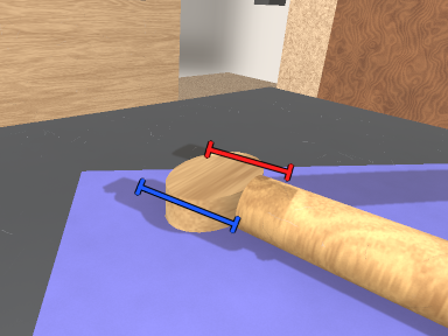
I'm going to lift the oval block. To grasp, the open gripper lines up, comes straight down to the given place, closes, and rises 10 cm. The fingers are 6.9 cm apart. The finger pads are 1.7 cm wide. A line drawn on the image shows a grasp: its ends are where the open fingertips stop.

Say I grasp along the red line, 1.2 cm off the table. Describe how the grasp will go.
The fingers miss it, and close on air.
